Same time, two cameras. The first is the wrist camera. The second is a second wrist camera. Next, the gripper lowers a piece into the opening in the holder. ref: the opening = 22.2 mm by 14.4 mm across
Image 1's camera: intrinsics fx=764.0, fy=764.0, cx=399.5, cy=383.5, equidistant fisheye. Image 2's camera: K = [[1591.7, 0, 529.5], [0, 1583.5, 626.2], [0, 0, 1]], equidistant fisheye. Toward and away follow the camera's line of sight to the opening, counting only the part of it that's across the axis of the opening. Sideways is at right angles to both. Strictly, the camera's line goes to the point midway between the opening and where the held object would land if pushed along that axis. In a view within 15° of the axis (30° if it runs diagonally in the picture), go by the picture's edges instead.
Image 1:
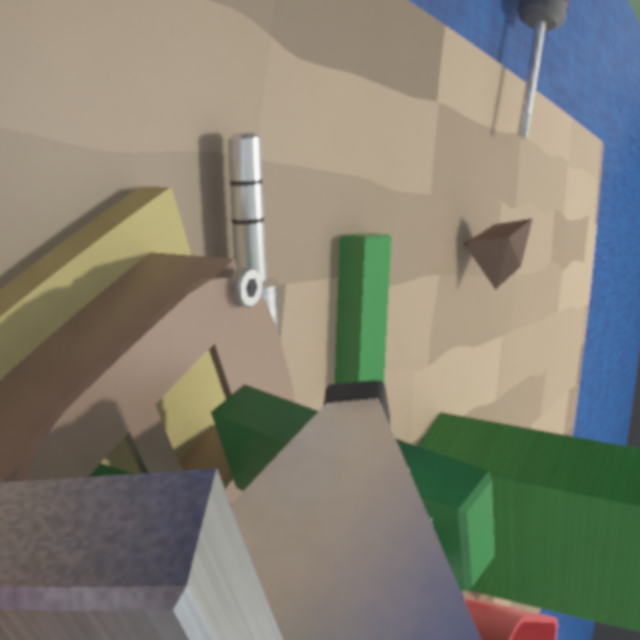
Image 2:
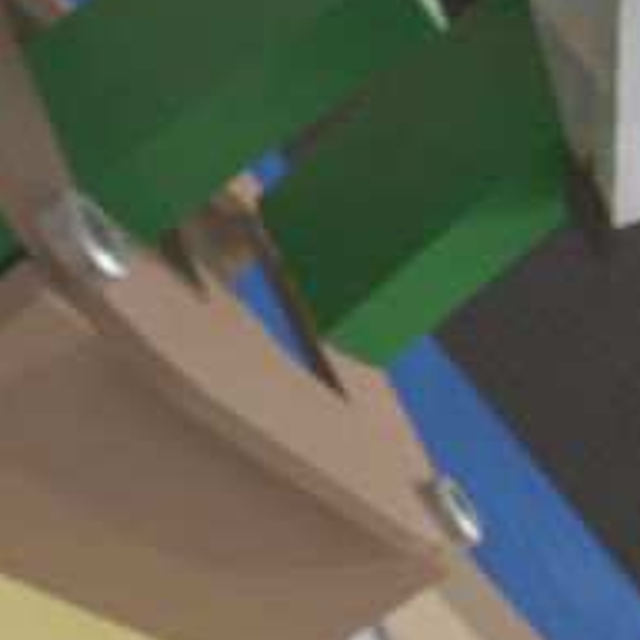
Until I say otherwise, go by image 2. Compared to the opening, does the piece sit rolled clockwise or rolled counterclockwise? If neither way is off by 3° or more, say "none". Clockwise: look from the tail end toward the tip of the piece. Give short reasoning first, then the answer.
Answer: Across its tip, its midline runs from [280, 229] to [341, 353]
Matched to the opening, that would run from [278, 228] to [343, 354]
So it's rolled about 2° clockwise
Final answer: none

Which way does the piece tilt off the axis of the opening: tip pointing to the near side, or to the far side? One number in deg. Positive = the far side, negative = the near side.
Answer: 7

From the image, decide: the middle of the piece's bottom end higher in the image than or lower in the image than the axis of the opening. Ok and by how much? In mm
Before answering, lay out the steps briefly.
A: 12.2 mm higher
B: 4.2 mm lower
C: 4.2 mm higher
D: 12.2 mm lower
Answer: Tip at [309, 289], opening at [252, 262]
Gap along the axis ≈ 2.2 mm
Pushed straight in, it lands at [286, 306]
Its miss has a component of 55.0 px toward the bottom of the picture
Scale that way ≈ 13.21 px/mm
Offset = 55.0 / 13.21 = 4.2 mm
Final answer: B

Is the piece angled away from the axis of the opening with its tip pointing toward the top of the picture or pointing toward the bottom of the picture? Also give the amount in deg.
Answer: Down, 6°
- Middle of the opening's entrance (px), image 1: [208, 432]
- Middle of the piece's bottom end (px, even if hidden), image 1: [236, 435]
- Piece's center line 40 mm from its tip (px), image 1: [468, 530]
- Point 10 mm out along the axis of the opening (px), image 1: [263, 445]
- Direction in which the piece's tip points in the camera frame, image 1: [-0.82, -0.26, 0.50]
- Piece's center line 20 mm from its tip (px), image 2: [510, 115]
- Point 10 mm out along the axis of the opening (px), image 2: [360, 184]
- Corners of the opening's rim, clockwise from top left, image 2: [154, 122], [251, 208], [352, 407], [253, 330]
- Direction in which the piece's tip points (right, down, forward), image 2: [-0.75, 0.57, 0.34]
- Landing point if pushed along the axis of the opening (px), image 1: [224, 433]

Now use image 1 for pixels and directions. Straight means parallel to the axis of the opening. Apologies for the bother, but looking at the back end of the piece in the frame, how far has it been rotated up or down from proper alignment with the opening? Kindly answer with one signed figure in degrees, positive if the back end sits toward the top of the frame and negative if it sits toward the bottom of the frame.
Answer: -7°

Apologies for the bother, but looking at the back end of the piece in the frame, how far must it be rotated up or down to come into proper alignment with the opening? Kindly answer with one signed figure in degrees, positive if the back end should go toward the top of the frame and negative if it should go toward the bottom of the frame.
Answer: +7°
